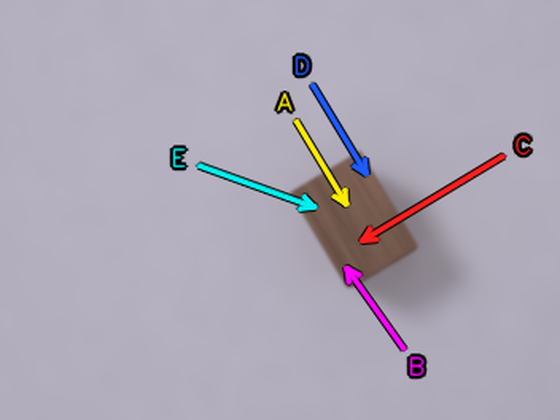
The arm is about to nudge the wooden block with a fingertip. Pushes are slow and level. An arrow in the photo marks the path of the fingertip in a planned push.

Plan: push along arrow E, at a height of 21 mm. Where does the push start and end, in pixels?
From [199, 165] to [314, 206]

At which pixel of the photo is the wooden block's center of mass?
[357, 223]

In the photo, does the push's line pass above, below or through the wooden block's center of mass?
Through it

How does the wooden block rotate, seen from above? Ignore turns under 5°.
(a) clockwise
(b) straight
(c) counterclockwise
b
